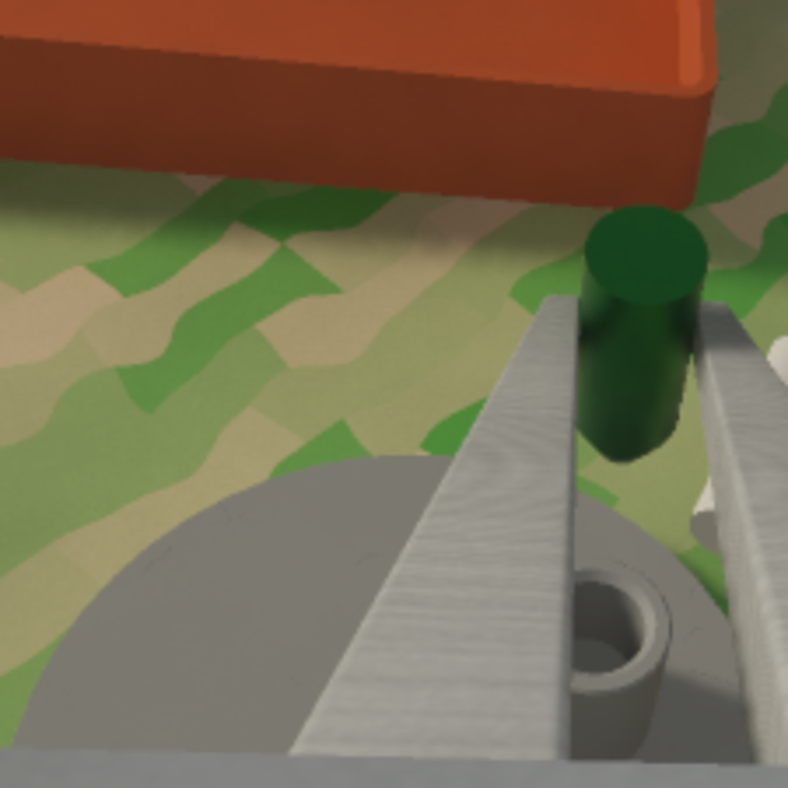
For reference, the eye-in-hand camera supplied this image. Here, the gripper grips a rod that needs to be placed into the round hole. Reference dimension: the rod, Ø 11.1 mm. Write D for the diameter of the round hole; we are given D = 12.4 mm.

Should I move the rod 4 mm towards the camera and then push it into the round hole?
Not yet. Tilt the rod's upper end 7.9° away from the camera, pivoting on its tip. Then make that move, and slide it straight in.
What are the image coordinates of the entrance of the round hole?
(594,621)
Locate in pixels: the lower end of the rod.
(621,441)
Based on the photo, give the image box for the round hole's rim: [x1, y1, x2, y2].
[542, 576, 646, 669]
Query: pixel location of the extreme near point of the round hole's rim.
(586,668)
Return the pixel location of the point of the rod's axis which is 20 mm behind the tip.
(635,337)
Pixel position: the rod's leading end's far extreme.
(625,419)
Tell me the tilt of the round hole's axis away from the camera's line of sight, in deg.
31.5
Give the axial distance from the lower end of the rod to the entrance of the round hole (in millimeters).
29
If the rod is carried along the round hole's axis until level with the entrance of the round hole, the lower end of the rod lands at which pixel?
(596,589)
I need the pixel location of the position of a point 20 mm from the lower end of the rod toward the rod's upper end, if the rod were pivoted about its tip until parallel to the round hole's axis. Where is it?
(642,316)
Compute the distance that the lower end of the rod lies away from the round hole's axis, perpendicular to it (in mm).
4
